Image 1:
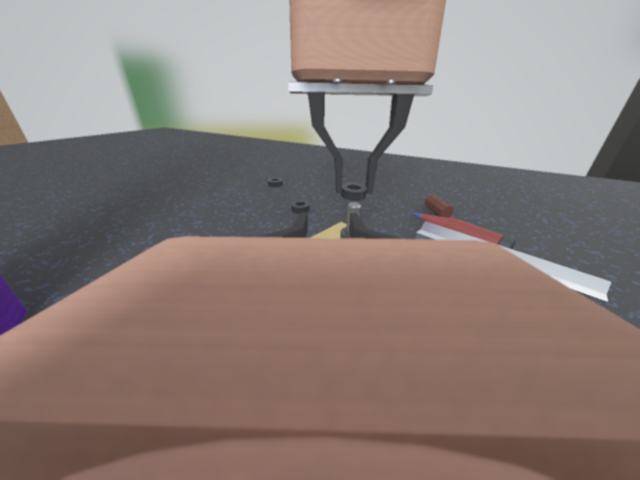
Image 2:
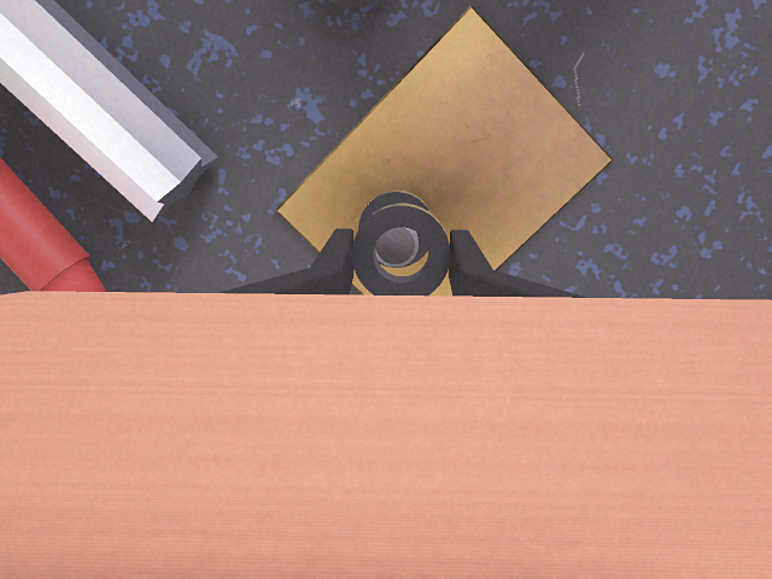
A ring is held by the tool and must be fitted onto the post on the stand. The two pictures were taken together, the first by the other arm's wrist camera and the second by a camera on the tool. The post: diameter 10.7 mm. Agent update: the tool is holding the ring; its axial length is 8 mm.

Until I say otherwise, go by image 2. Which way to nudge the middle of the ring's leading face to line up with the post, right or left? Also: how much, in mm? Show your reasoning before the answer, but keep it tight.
Leading end at [402, 250], post at [395, 245]
Gap along the axis ≈ 7.3 mm
Pushed straight on, it lands at [402, 245]
Its miss has a component of 7.1 px right
Scale that way ≈ 4.38 px/mm
Offset = 7.1 / 4.38 = 1.6 mm
Answer: Left, 1.6 mm
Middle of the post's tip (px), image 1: [354, 204]
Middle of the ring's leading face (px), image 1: [353, 196]
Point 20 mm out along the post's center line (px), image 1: [356, 180]
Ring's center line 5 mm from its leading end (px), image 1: [353, 190]
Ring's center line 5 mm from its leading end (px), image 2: [401, 253]
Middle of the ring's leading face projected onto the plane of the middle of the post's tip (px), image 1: [352, 204]
